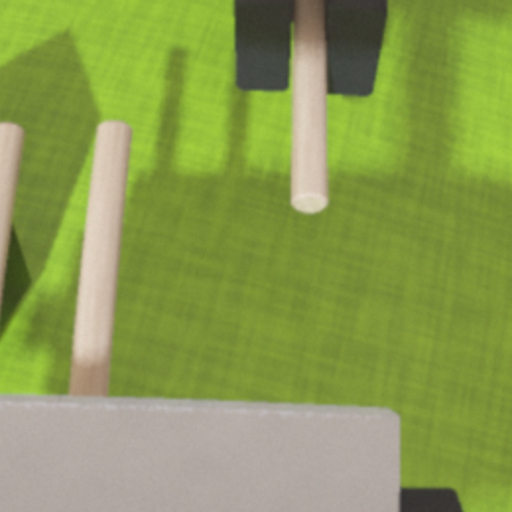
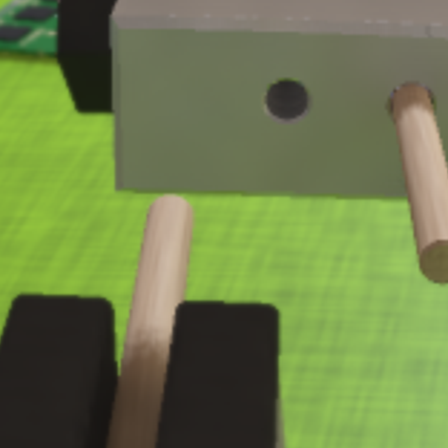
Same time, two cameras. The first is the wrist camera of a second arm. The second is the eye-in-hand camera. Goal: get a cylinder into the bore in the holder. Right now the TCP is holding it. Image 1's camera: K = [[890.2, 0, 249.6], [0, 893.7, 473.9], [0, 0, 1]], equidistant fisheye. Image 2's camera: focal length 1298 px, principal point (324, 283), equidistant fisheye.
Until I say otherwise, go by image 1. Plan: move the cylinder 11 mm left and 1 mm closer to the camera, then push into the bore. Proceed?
No. Swing the cylinder's tail end 4.1° closer to the camera, pivoting on its tip. Then make that move, and guide it straight in.
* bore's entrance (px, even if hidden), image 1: (210, 418)
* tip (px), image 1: (309, 204)
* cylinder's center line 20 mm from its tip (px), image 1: (309, 84)
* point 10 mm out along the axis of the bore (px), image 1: (214, 338)
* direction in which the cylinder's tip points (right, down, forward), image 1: [-0.03, 0.97, -0.23]
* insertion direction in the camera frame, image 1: [-0.04, 0.99, -0.16]
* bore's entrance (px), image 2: (286, 101)
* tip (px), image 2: (171, 213)
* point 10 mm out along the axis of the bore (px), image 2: (286, 133)
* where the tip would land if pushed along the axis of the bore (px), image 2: (192, 105)
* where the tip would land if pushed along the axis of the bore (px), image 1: (304, 423)
